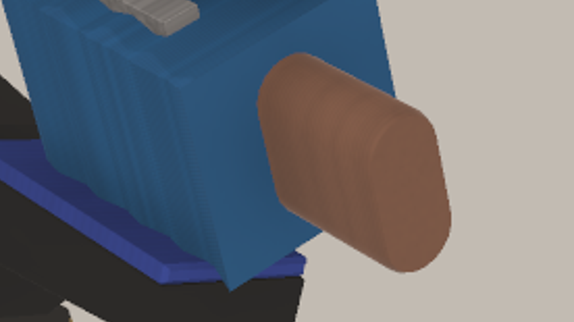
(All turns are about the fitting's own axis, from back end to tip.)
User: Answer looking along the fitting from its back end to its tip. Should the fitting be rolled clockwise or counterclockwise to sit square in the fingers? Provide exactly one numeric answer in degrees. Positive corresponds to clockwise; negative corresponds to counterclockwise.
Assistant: -29.7

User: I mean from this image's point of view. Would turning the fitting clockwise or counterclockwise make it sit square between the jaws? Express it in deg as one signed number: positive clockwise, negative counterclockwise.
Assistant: 29.7

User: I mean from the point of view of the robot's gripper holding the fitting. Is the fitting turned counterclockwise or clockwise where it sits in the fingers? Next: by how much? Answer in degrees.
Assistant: 29.7 degrees clockwise
